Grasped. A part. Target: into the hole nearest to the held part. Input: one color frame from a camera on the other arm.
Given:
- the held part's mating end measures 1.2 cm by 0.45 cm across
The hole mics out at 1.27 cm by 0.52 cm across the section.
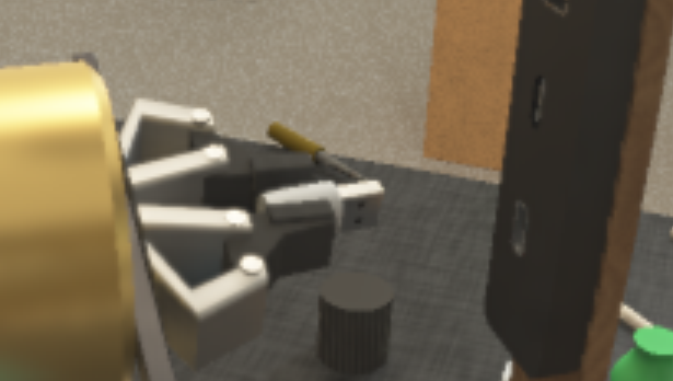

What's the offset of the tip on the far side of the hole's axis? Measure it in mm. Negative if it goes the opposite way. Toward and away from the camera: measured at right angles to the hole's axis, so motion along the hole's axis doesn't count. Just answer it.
-2.3
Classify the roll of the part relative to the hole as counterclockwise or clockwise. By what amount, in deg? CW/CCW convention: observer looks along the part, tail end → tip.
Hard to tell from this view: probably between 40.0° clockwise and 8.0° clockwise. A closer look or another angle would help.
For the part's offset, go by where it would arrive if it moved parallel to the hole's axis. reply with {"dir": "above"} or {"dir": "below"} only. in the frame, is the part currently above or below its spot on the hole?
{"dir": "above"}
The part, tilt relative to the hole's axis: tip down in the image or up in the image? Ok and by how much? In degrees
3.4° up
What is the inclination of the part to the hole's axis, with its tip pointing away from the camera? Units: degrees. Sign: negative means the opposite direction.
5.2
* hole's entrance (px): (519, 228)
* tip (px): (376, 203)
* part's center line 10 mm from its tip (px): (340, 209)
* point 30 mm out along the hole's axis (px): (414, 241)
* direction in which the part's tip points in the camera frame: [0.91, -0.19, 0.37]
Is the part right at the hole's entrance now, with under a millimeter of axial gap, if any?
no
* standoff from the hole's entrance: 39.6 mm
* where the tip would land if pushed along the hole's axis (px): (519, 188)
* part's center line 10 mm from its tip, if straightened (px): (338, 207)
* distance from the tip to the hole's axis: 10.7 mm
